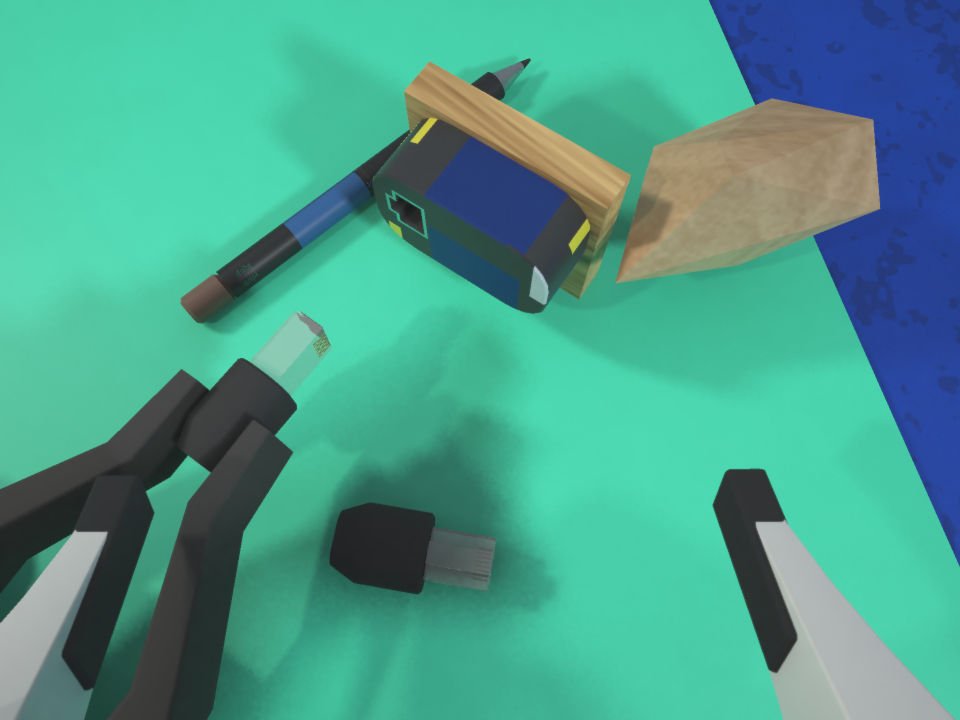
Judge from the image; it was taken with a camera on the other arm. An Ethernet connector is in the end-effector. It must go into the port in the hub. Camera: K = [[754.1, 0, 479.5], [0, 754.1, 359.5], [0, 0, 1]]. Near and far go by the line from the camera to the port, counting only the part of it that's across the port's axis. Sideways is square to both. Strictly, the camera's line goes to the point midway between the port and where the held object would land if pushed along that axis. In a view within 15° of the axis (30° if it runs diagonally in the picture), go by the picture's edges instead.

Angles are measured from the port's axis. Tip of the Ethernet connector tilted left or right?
Right
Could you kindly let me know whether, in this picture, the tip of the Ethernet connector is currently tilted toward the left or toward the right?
The tip is tilted toward the right.
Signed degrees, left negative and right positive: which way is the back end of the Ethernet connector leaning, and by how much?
-2.3°
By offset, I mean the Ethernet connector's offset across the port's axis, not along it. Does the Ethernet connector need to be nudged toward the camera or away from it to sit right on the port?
Away from it
